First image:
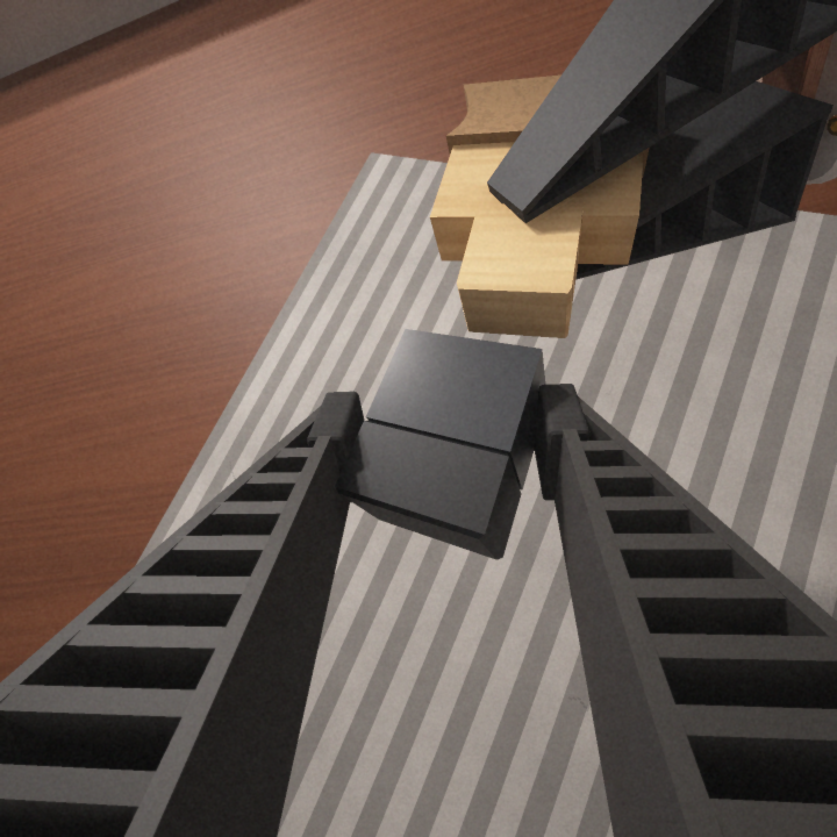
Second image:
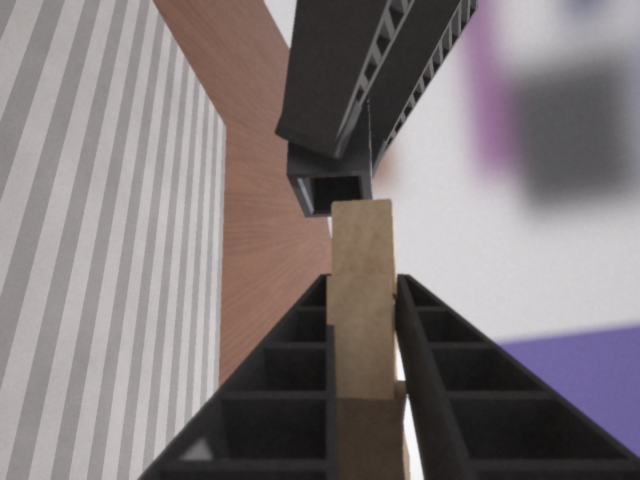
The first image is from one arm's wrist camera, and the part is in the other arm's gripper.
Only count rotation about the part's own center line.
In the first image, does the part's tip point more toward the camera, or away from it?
Toward

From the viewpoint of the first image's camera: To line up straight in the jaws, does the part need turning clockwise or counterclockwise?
Counterclockwise

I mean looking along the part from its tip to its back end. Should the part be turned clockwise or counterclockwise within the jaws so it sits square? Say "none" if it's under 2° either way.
Counterclockwise

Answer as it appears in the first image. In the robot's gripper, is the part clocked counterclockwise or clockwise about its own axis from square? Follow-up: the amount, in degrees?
Clockwise, 10°
